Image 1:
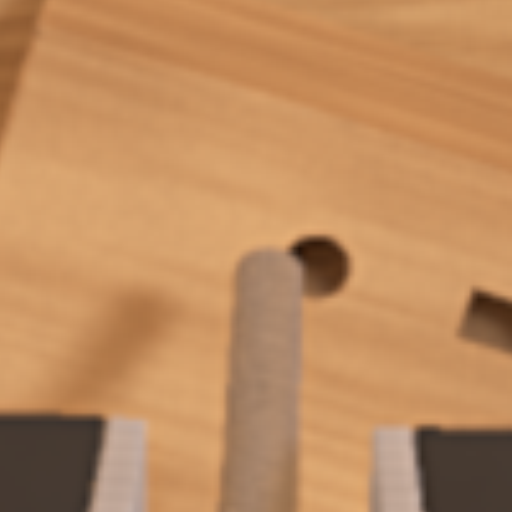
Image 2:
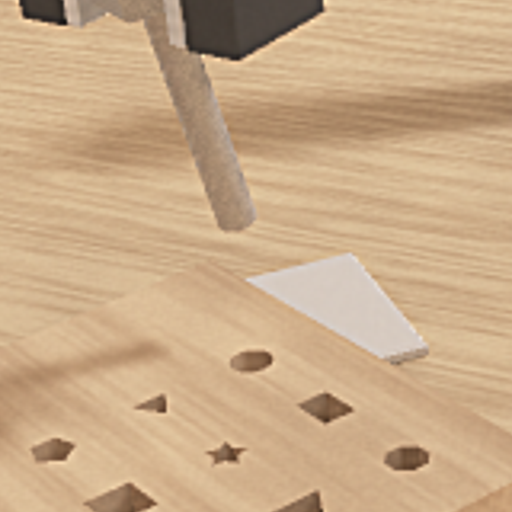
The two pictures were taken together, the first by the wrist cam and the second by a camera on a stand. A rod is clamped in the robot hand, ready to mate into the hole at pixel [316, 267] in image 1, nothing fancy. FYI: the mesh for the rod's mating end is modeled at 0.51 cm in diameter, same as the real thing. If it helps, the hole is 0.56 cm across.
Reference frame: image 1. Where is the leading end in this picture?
(268, 275)
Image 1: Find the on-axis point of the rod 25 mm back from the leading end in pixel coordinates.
(259, 493)
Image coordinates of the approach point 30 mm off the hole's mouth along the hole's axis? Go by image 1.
(320, 412)
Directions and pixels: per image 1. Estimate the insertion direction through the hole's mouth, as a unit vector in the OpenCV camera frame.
[-0.01, -0.25, 0.97]
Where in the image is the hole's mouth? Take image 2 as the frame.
(251, 361)
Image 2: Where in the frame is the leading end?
(237, 219)
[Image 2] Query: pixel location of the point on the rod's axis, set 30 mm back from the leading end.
(167, 25)
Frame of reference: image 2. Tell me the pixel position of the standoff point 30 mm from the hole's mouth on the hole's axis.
(222, 145)
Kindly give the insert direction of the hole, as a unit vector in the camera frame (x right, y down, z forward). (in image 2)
[0.13, 0.89, 0.43]
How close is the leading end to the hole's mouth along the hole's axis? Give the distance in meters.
0.0168 m
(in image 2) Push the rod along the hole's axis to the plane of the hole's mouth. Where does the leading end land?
(252, 335)
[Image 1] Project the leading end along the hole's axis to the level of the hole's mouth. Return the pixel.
(270, 205)
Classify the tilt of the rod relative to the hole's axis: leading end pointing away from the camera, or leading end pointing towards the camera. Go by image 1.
Towards
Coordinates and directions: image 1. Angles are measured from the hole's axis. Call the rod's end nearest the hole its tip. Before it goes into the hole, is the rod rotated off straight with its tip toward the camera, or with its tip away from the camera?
It's rotated with its tip toward the camera.
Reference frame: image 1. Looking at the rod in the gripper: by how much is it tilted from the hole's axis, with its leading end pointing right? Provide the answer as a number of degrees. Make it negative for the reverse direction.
0.8
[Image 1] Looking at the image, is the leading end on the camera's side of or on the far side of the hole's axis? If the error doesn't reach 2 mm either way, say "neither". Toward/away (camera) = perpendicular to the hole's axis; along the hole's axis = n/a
Camera's side
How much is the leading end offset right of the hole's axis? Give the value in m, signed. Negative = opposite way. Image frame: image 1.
-0.0037
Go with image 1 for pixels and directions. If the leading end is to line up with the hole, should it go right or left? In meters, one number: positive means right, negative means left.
0.0037
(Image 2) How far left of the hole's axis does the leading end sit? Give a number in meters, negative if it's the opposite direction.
-0.0006
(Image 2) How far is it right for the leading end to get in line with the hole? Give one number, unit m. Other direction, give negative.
-0.0006
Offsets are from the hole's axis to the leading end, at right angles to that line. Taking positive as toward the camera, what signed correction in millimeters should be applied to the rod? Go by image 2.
+6.4 mm
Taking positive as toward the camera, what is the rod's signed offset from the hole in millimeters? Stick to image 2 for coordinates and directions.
-6.4 mm
